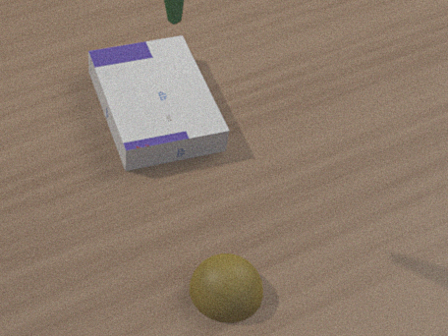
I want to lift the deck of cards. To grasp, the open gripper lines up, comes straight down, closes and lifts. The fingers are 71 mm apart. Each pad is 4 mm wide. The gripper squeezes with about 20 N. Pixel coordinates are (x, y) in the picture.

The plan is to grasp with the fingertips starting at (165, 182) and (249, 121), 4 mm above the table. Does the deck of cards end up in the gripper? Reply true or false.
false
